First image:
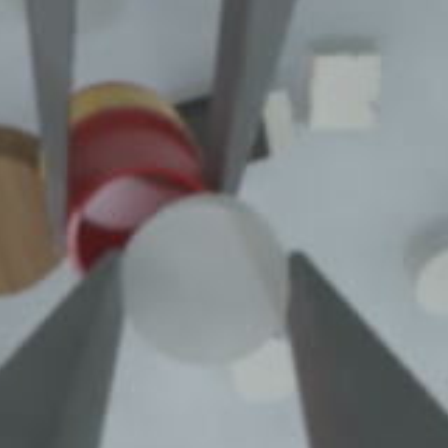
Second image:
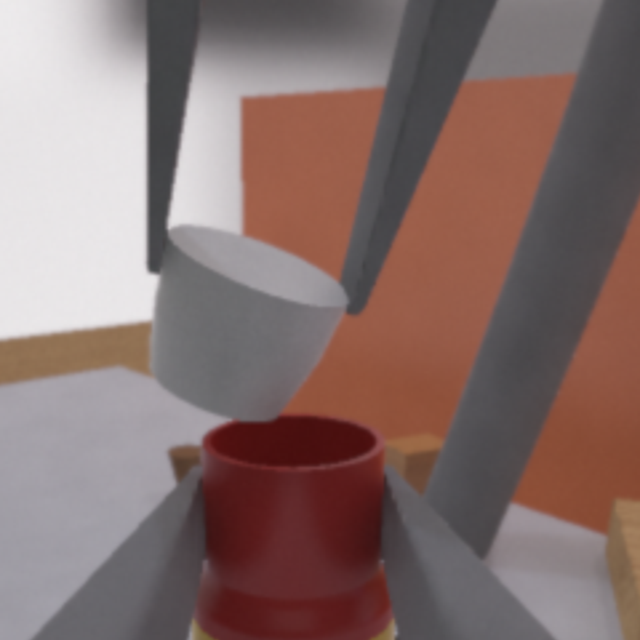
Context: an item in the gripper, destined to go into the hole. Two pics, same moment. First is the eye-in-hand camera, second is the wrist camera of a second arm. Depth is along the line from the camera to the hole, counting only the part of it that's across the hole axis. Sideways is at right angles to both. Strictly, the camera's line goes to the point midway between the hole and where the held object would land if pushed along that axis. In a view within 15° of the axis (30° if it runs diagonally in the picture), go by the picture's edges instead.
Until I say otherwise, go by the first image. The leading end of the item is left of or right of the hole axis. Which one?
Right
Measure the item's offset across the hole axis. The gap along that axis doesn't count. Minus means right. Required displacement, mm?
13.1 mm
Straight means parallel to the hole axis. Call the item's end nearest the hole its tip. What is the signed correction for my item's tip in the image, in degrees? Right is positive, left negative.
-15°
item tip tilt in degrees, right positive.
15
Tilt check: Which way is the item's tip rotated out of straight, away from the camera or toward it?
The tip is rotated 16° away from the camera.
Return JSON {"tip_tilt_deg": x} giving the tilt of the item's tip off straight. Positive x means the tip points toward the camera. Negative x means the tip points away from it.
{"tip_tilt_deg": -16}
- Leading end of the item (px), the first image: (218, 251)
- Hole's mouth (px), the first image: (146, 239)
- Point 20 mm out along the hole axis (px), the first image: (161, 280)
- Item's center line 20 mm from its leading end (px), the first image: (205, 281)
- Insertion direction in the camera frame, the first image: [-0.23, -0.45, 0.86]
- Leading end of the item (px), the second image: (217, 386)
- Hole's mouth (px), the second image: (293, 439)
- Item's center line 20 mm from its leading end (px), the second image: (254, 282)
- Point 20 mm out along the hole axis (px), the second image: (293, 332)
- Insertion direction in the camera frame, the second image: [0.00, 0.94, 0.35]
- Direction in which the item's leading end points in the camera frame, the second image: [-0.35, 0.83, 0.44]
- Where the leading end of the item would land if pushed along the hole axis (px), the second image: (219, 442)
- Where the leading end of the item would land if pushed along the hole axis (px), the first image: (207, 231)
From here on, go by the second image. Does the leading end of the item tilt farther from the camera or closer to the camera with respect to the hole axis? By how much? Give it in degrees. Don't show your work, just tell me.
Farther, 8°
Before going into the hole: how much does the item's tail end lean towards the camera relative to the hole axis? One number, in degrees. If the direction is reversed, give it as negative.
8
